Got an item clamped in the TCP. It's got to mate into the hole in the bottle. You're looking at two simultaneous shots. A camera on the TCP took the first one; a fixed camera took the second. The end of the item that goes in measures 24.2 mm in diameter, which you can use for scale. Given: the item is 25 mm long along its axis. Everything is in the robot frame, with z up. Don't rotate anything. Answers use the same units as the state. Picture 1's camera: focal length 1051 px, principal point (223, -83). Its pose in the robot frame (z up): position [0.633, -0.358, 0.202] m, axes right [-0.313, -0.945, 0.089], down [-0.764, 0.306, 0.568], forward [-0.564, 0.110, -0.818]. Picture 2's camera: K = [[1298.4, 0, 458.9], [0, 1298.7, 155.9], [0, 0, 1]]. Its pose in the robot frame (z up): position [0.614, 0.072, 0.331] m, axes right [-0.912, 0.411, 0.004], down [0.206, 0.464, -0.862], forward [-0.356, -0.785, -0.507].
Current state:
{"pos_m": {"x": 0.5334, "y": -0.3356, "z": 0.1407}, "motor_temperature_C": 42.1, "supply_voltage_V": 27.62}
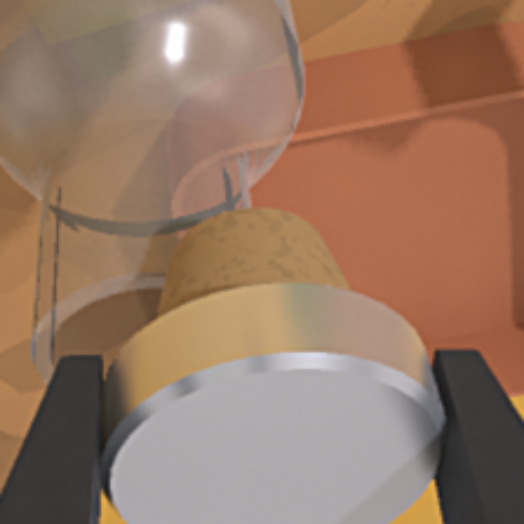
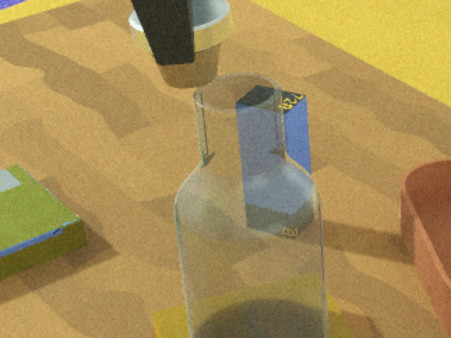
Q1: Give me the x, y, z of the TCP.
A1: {"x": 0.5334, "y": -0.3356, "z": 0.1407}

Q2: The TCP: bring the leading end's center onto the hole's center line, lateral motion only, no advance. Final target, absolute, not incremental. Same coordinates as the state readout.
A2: {"x": 0.5214, "y": -0.3191, "z": 0.1407}
